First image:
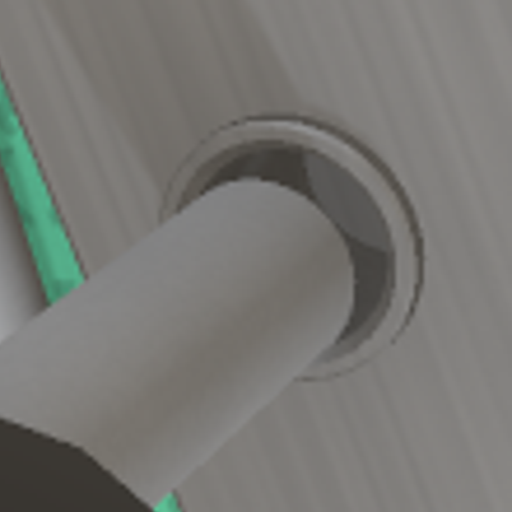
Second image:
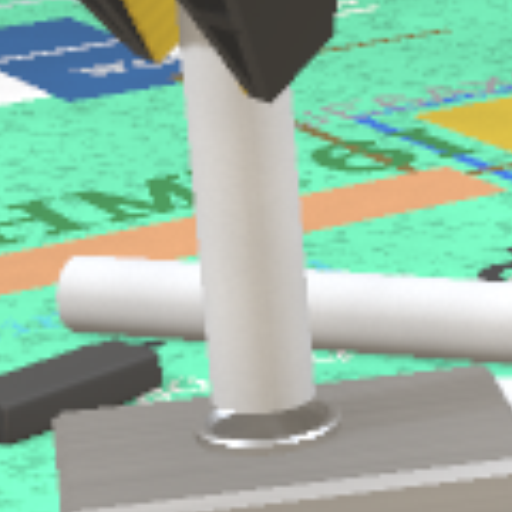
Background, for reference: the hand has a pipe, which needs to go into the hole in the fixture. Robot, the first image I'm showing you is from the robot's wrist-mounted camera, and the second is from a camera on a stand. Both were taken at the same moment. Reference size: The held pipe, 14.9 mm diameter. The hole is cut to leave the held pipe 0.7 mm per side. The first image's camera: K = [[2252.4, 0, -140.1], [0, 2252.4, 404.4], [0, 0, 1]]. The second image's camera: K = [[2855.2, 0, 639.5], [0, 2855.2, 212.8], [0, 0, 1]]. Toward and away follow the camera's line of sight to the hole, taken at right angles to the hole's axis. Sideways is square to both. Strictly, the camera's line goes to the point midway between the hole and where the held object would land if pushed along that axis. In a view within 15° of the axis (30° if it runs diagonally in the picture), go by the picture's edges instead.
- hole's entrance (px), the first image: (281, 254)
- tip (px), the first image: (261, 273)
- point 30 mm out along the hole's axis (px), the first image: (95, 407)
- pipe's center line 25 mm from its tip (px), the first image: (106, 401)
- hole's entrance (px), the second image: (267, 417)
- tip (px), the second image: (263, 396)
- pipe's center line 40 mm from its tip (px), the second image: (241, 128)
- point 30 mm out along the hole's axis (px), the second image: (250, 218)
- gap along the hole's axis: 3.2 mm
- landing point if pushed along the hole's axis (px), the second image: (265, 417)
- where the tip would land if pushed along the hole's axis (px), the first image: (279, 259)
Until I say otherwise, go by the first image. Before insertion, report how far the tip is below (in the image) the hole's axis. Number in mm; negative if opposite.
+0.1
